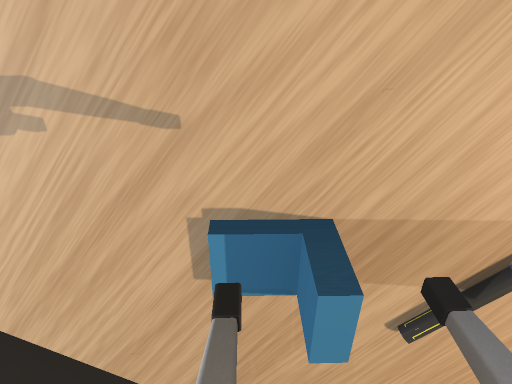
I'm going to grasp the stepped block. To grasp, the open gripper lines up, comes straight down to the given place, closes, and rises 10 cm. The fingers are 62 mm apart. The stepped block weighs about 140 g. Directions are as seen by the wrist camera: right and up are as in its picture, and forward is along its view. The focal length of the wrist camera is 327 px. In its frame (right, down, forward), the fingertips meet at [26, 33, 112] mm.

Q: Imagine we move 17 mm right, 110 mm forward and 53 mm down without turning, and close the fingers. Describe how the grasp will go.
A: It's held firmly, and lifts cleanly.

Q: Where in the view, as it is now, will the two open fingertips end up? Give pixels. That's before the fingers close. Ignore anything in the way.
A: [273, 320] and [364, 317]
